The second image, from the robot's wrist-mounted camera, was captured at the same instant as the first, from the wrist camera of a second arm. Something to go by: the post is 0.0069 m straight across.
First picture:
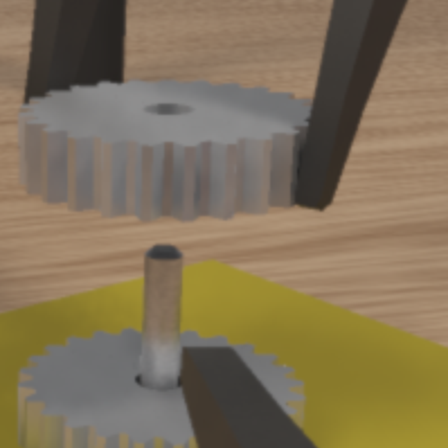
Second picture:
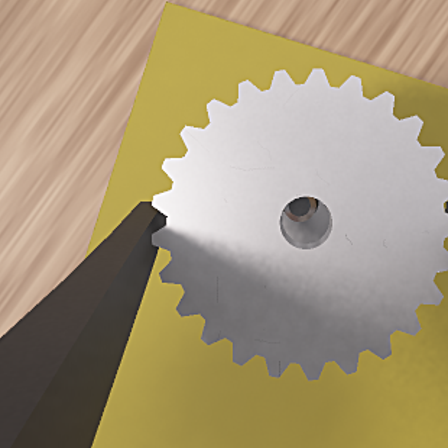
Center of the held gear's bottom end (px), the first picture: [166, 177]
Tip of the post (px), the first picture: [164, 248]
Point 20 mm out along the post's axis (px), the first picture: [168, 139]
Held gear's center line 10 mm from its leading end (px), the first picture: [168, 122]
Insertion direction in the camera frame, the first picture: [0.02, 0.94, 0.33]
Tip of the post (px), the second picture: [299, 205]
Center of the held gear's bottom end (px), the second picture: [306, 219]
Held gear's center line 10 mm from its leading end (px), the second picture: [306, 222]
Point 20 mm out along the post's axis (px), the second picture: [298, 209]
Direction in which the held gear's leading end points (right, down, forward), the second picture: [0.00, 0.04, 1.00]
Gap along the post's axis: 12.4 mm
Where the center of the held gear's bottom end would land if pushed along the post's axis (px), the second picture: [306, 216]
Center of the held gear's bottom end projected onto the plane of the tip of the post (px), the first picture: [164, 243]
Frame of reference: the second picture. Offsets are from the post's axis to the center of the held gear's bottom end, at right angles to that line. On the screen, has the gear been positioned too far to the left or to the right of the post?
It has been positioned too far to the right.
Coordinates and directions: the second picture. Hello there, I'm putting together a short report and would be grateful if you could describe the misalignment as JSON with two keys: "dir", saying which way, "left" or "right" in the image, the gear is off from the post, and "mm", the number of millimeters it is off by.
{"dir": "right", "mm": 1.3}
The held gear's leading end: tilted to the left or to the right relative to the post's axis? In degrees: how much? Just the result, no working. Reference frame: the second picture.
0°
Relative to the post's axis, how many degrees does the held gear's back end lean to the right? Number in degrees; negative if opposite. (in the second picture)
0
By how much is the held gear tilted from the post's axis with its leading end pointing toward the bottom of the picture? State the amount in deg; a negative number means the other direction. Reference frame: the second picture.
1
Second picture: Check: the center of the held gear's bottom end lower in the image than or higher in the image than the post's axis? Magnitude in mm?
2.2 mm lower
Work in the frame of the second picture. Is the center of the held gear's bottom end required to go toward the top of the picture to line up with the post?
Yes
